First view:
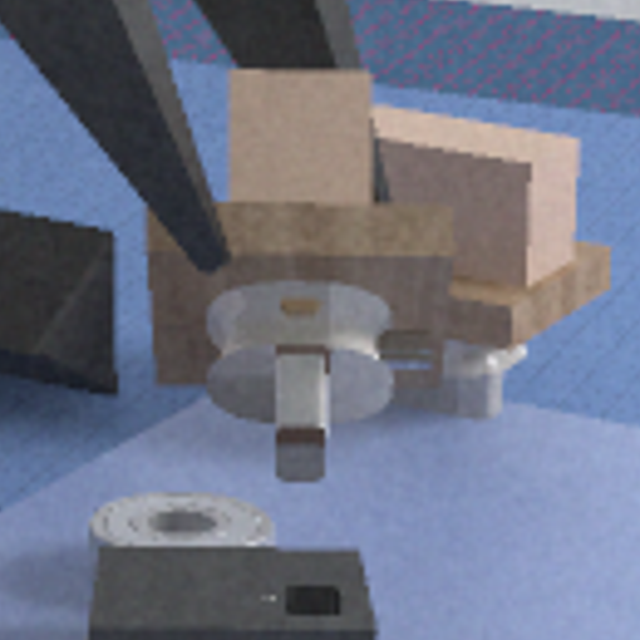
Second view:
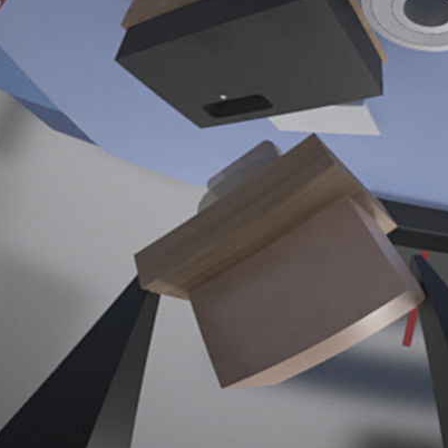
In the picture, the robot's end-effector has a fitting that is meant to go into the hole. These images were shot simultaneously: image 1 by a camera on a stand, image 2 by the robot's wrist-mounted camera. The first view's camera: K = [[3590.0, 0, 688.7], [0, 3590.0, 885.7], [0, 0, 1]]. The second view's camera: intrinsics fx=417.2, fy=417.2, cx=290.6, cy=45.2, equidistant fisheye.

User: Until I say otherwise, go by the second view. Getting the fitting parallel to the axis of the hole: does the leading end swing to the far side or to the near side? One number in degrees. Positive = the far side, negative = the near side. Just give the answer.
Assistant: -21
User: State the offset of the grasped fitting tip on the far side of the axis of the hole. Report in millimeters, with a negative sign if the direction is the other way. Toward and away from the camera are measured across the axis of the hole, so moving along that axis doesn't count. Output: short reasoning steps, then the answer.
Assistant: The second view: leading end at x=242, y=166, hole at x=235, y=107
The first view: leading end at x=300, y=454, hole at x=313, y=600
Let g be the gap along the axis, d the offset away from the second view's camera, and s the offset to the right in the second view
s ≈ 5.7 mm
In the second view it looks 18.8 mm out along the axis: 0.87 g + 0.49 d - 0.01 s = 18.8
In the first view it looks -2.5 mm across the axis (right is positive): 0.8 d + 0.6 s = -2.5
Solving: g = 25.8 mm, d = -7.4 mm
=> -7.4
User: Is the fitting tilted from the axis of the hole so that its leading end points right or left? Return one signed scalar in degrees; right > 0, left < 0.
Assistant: -25
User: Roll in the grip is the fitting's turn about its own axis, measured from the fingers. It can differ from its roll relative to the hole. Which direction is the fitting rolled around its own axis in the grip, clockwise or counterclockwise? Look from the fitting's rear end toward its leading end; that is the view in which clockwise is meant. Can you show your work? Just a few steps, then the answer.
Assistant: Across its leading end, its midline runs from x=212, y=187 to x=273, y=143
Square in the fingers, that would run from x=204, y=177 to x=278, y=155
So it's rolled about 30° counterclockwise
=> Counterclockwise
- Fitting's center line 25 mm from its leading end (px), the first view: x=299, y=331
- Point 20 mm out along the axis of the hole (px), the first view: x=314, y=493
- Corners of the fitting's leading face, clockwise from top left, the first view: x=276, y=426, x=325, y=426, x=323, y=481, x=276, y=481
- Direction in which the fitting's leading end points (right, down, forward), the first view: [0.04, 0.96, -0.28]
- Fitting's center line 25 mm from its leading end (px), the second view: x=270, y=227
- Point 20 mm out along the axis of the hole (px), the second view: x=226, y=155
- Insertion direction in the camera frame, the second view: [0.09, -0.77, 0.63]
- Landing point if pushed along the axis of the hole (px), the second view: x=253, y=100
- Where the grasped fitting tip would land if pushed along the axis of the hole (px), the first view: x=299, y=591
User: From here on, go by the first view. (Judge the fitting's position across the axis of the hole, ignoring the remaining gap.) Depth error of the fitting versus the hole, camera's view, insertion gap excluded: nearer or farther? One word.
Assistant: farther
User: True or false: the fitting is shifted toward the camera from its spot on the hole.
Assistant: False
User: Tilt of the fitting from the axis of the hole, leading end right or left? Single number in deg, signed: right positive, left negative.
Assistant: 1
